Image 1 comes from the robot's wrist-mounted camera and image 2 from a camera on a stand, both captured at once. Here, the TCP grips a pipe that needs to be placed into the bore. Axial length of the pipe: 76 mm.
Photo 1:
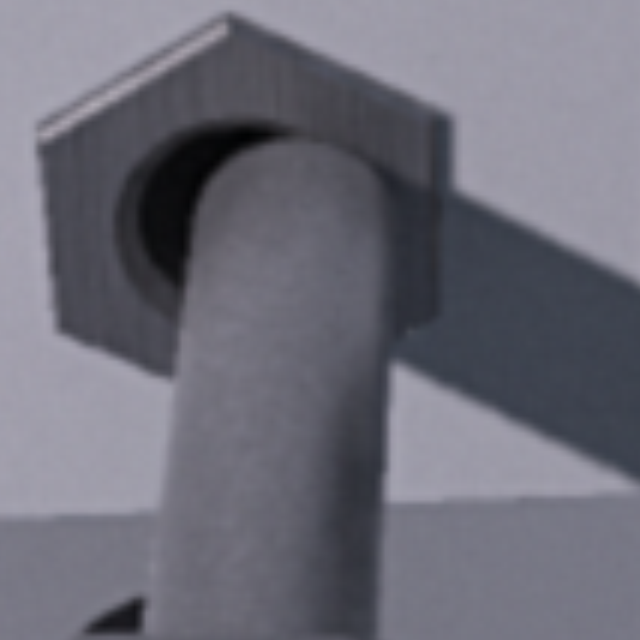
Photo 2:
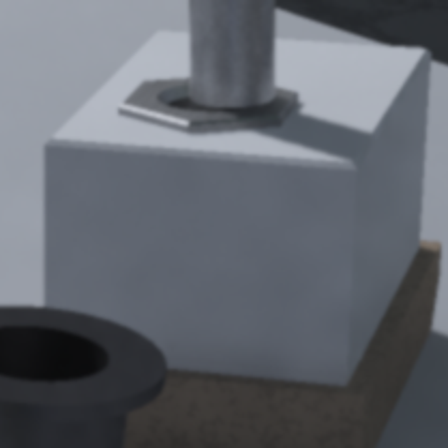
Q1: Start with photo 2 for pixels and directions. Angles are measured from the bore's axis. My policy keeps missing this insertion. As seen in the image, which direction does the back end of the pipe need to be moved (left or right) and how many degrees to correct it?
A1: Right, 2 degrees
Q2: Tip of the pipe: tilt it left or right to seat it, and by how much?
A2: Left by 2°
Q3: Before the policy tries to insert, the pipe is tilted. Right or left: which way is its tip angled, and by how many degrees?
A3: Right, 2 degrees
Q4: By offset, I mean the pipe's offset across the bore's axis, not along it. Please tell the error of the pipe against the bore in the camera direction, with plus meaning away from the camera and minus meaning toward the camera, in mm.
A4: -1 mm
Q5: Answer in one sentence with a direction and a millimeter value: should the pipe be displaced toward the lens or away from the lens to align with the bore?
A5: It should be displaced 1 mm away from the lens.
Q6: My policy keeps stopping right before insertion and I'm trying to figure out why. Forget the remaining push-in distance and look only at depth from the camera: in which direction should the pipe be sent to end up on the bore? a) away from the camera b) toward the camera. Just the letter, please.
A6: a
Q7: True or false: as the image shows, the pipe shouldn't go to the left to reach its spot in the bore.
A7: False
